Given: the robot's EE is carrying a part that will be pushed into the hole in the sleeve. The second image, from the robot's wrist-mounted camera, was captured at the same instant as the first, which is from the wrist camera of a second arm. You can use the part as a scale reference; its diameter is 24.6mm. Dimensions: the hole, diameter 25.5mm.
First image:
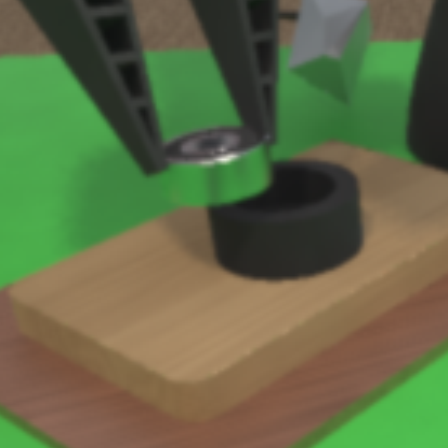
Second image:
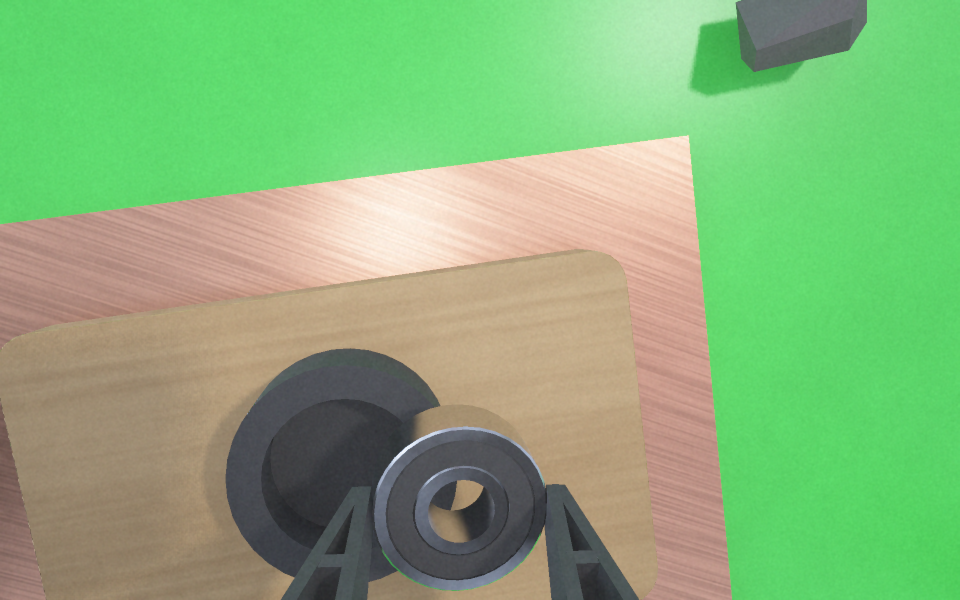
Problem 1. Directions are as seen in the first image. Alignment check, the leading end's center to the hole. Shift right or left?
Right
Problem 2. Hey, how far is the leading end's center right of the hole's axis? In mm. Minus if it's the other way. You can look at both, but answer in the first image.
-13.8
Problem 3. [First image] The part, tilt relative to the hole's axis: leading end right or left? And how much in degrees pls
Right, 3 deg
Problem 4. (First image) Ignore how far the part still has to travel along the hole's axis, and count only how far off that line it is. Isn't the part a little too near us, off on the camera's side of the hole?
Yes
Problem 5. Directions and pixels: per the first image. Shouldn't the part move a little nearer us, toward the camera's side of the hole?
No
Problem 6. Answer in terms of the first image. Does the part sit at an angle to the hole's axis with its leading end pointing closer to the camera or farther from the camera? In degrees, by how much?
Closer, 3 deg
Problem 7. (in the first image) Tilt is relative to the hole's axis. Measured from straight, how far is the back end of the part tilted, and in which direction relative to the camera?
3°, away from the camera
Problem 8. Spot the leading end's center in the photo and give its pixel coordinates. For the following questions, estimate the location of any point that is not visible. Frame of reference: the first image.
[219, 184]
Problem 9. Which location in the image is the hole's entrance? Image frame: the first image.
[282, 188]
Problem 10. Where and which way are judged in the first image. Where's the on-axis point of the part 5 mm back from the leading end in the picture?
[215, 163]
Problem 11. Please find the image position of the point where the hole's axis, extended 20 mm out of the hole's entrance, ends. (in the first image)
[271, 108]
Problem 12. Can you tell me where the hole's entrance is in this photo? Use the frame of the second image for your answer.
[344, 477]
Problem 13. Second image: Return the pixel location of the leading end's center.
[453, 481]
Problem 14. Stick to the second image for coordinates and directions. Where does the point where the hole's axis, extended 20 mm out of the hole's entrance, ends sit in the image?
[336, 531]
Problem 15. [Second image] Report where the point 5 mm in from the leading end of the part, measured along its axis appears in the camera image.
[457, 496]
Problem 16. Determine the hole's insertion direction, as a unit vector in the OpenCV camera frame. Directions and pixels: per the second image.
[-0.13, -0.11, 0.98]
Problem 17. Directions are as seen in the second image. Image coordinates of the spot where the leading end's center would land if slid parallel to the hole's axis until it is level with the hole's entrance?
[449, 465]
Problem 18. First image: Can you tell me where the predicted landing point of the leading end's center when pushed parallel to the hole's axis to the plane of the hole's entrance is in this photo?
[224, 213]
